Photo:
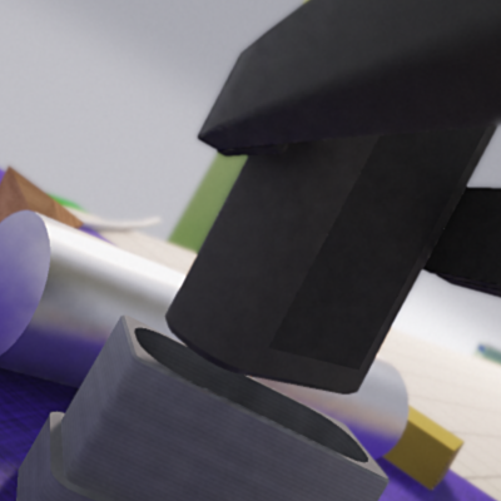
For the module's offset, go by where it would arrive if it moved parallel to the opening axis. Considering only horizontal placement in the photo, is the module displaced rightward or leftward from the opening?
It's displaced leftward.

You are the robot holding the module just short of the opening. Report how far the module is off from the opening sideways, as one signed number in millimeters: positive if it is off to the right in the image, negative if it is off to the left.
-0.9 mm

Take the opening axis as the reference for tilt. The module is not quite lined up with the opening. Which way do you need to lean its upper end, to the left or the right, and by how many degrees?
To the right, 2°

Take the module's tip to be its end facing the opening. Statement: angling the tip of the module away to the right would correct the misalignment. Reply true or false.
false

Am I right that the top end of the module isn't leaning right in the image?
Yes
